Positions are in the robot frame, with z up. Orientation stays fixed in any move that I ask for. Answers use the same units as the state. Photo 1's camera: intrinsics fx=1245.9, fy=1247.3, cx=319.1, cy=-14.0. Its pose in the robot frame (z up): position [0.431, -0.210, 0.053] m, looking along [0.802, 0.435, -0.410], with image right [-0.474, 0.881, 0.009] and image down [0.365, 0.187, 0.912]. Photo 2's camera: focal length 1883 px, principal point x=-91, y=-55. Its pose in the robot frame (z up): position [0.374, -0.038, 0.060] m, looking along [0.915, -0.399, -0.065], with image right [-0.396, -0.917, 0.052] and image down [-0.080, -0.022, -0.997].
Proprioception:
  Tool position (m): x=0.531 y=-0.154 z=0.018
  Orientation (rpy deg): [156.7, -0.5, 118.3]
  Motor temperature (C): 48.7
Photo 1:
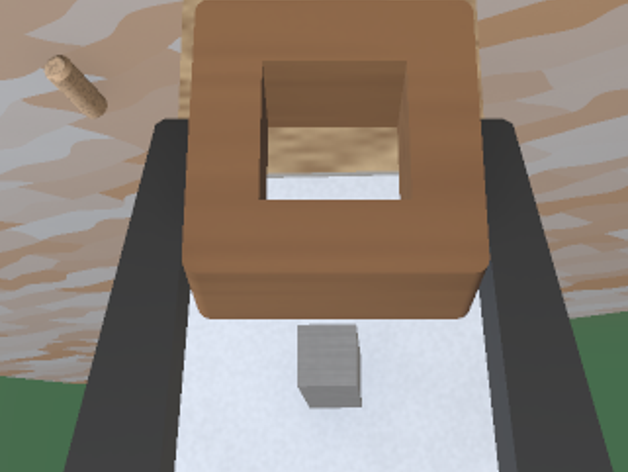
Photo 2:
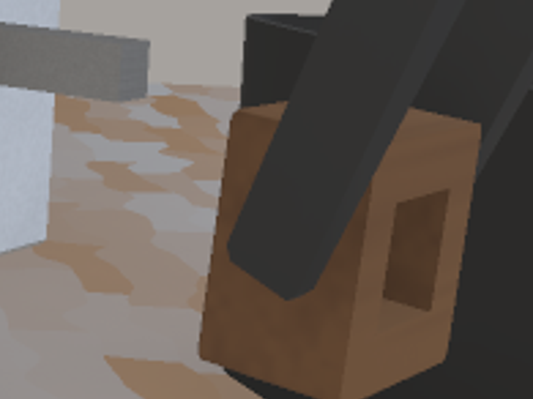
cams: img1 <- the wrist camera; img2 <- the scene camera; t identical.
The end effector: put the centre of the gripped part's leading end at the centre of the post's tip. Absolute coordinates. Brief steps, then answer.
Now at x=0.531 y=-0.154 z=0.018
Move by x=0.016 y=0.008 z=0.013
x: 0.531 + 0.016 = 0.547
y: -0.154 + 0.008 = -0.146
z: 0.018 + 0.013 = 0.031
So: x=0.547 y=-0.146 z=0.031
